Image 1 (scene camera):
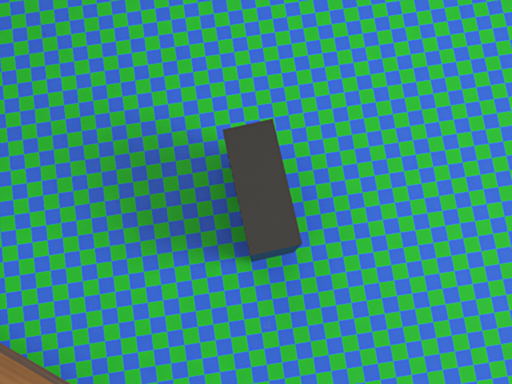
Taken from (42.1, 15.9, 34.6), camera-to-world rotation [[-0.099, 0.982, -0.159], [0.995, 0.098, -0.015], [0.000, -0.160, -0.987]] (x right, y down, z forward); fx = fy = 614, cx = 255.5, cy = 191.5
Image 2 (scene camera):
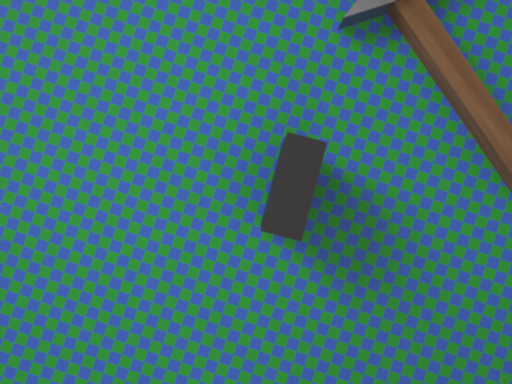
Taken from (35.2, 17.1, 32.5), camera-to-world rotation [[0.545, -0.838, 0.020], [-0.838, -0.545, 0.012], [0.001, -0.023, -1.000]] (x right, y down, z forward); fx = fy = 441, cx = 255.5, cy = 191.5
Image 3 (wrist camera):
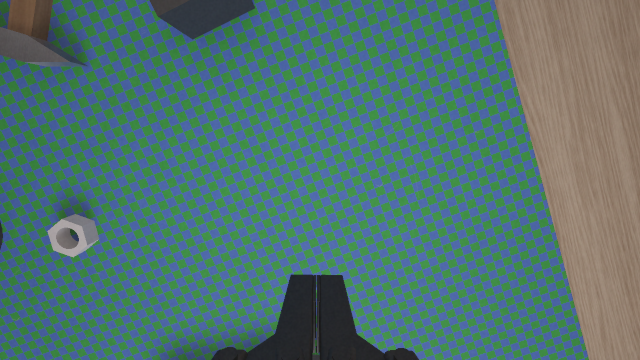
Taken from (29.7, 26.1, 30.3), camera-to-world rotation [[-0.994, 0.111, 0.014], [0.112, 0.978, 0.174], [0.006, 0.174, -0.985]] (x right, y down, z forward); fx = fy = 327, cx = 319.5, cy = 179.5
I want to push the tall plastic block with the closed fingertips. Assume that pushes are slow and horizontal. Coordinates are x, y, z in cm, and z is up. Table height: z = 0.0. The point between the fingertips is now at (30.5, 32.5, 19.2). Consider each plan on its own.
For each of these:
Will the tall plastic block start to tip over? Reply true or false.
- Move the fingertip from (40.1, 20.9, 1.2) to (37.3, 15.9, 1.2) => false
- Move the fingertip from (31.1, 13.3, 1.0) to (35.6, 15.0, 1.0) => false
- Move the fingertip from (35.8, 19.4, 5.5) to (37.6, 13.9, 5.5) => true
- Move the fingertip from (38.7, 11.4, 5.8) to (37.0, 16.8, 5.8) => true
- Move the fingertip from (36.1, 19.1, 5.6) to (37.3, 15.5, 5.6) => true
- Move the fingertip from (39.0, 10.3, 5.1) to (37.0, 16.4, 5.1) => true
